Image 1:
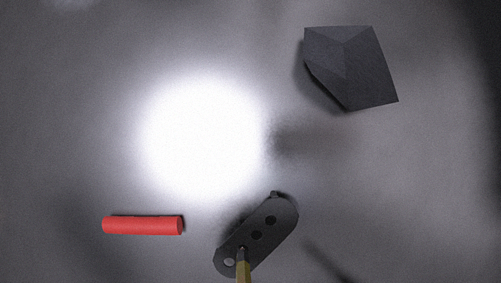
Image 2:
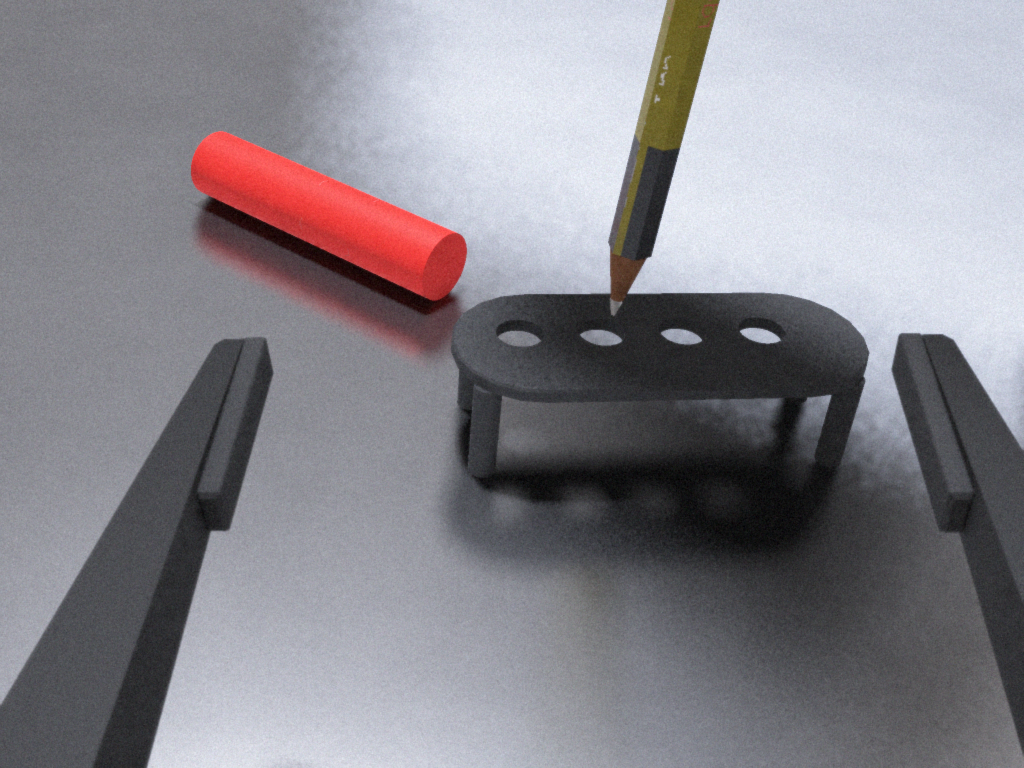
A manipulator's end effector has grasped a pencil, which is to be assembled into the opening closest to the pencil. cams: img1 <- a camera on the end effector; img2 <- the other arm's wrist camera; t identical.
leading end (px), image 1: [242, 247]
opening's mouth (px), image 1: [242, 249]
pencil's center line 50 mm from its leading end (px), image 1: [243, 278]
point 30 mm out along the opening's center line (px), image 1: [241, 270]
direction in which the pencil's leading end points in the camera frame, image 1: [-0.04, 0.10, 0.99]
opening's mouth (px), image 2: [602, 332]
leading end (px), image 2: [613, 314]
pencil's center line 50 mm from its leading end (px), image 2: [681, 45]
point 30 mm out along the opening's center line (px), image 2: [623, 182]
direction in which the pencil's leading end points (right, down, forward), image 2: [-0.17, 0.82, 0.54]
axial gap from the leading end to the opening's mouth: 2.5 mm
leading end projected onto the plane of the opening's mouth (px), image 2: [611, 325]
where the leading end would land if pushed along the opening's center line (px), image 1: [242, 246]
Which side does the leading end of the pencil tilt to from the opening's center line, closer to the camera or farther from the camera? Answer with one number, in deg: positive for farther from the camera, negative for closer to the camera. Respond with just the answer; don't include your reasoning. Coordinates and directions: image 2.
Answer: -4
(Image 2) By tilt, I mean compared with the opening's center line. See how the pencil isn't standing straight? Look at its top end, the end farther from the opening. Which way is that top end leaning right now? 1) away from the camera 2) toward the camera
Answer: 1
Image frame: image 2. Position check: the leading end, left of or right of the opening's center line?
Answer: right
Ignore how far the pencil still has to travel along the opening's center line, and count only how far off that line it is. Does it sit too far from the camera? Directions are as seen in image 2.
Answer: Yes.
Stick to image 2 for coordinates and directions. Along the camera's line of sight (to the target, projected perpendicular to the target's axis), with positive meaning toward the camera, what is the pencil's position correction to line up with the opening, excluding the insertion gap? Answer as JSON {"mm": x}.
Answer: {"mm": 2.5}
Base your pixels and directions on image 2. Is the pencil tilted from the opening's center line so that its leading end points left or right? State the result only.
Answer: left
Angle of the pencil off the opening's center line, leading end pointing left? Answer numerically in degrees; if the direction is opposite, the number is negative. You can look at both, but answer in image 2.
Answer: 5
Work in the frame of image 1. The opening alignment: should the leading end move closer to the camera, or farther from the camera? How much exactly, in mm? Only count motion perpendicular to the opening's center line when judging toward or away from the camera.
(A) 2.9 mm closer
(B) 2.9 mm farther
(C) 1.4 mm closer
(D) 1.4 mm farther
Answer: B
